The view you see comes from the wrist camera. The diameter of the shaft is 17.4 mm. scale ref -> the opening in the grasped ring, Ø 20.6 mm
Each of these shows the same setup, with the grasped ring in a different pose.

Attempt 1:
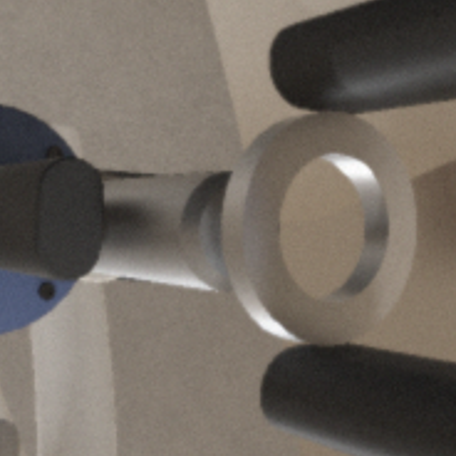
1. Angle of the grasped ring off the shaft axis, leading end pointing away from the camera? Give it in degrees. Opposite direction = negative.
0
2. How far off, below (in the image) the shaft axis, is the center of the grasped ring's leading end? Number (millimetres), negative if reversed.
-0.8
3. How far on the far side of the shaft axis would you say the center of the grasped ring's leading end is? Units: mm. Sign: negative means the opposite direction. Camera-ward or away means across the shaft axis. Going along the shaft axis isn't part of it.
11.0
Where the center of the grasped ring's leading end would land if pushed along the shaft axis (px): (300, 227)
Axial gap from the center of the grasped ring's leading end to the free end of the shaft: 3.1 mm

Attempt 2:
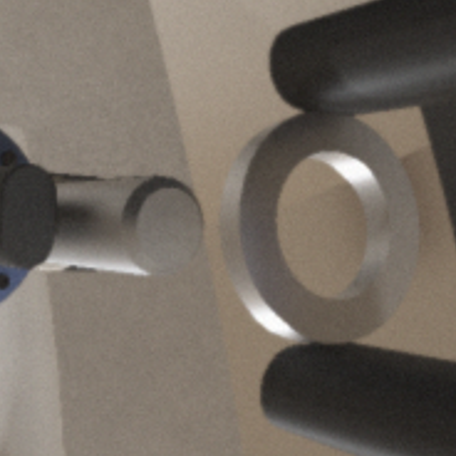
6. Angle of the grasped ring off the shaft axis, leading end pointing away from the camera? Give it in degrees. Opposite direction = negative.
7
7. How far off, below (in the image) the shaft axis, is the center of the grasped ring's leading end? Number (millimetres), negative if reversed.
-0.2
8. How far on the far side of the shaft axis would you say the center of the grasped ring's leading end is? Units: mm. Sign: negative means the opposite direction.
5.0
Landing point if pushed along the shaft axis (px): (193, 226)
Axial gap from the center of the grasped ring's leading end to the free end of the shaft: 30.9 mm

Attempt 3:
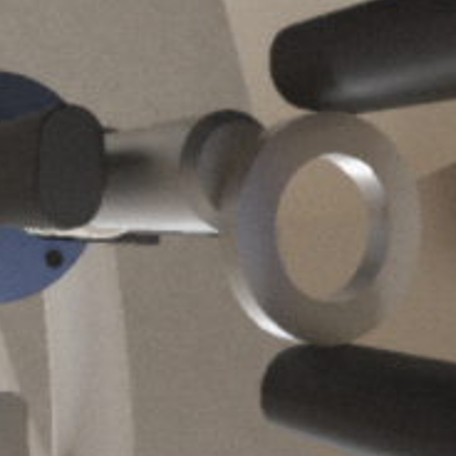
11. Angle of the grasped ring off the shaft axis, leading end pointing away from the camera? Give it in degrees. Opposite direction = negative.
3
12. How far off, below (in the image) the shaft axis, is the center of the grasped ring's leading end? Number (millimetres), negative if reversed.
8.4
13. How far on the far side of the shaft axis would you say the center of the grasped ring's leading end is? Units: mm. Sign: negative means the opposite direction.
12.3
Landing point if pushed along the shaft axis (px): (310, 227)
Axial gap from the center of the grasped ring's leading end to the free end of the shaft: 0.9 mm

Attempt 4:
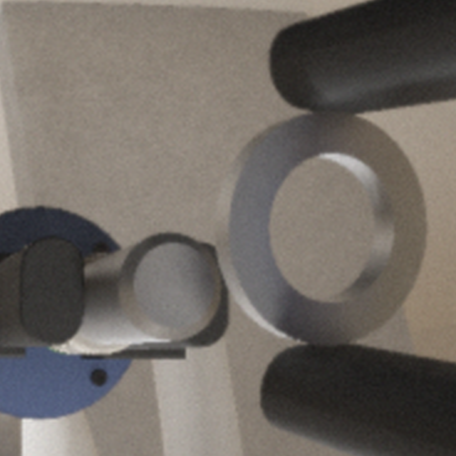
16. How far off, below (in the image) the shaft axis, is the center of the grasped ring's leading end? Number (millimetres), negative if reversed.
-2.4
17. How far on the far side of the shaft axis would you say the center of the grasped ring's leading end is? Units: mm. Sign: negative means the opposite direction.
17.6
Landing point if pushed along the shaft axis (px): (268, 243)
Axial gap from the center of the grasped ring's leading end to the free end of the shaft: 17.0 mm

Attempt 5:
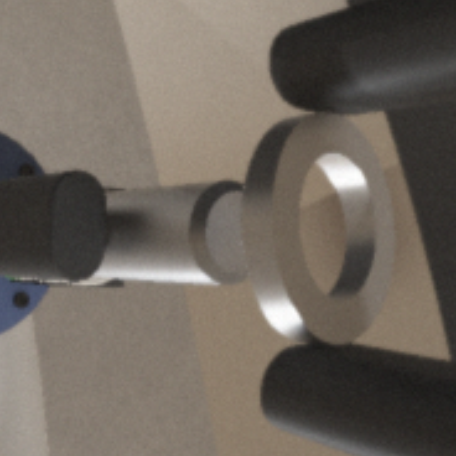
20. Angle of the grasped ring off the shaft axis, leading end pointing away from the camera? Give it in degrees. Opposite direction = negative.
-11
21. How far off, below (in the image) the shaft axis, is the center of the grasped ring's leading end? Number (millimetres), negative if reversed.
-0.2
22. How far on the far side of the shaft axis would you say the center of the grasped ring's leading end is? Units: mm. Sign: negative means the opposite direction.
-2.4
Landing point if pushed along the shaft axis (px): (226, 231)
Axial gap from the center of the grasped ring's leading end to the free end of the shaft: 19.0 mm

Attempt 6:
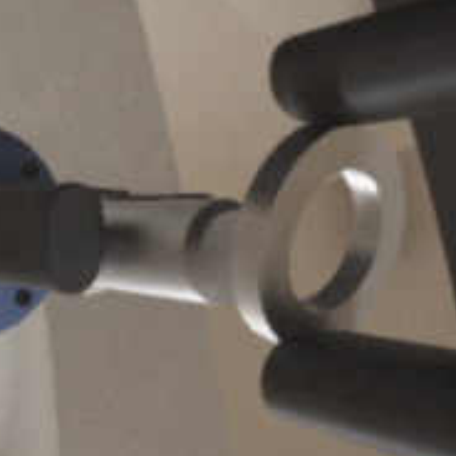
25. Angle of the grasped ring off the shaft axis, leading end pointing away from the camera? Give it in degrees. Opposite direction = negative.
-7
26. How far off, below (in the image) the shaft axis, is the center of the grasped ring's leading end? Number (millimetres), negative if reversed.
-3.6
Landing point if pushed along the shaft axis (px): (233, 230)
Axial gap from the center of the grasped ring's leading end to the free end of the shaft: 18.1 mm

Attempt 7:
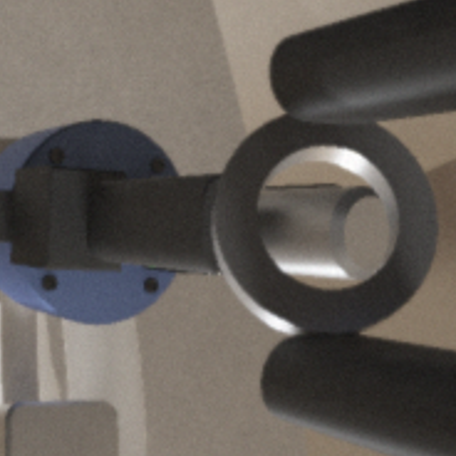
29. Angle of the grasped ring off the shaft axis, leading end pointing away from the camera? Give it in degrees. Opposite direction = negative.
29
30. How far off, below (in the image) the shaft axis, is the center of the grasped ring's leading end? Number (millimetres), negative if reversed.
-0.7
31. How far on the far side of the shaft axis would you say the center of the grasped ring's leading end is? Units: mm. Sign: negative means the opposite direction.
-29.3
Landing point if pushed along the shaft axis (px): (243, 225)
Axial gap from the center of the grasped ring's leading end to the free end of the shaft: 20.4 mm

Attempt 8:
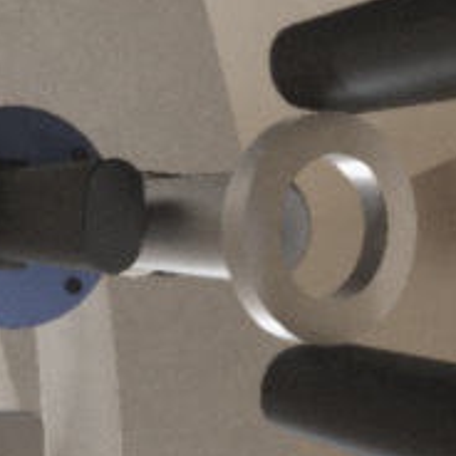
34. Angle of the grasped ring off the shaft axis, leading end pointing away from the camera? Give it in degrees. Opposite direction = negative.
0
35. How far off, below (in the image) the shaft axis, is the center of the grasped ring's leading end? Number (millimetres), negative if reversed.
0.0
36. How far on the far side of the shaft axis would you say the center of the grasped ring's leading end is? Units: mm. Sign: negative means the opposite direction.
0.0
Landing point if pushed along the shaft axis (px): (276, 227)
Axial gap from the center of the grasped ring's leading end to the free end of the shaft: 9.1 mm
